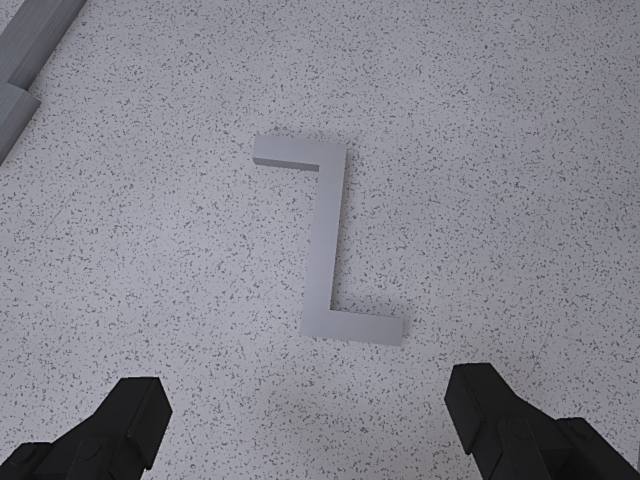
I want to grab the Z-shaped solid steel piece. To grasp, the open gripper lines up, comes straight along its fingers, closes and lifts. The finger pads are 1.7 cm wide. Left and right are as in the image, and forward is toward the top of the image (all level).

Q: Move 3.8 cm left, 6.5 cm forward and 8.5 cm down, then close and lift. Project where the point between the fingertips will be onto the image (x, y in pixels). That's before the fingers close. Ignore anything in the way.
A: (248, 234)

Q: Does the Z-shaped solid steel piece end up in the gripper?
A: No

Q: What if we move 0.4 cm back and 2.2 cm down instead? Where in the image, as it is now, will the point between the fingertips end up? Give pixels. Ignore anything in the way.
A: (309, 382)

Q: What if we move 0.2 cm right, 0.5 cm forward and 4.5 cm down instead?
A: (313, 348)

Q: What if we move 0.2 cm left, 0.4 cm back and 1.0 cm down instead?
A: (304, 391)
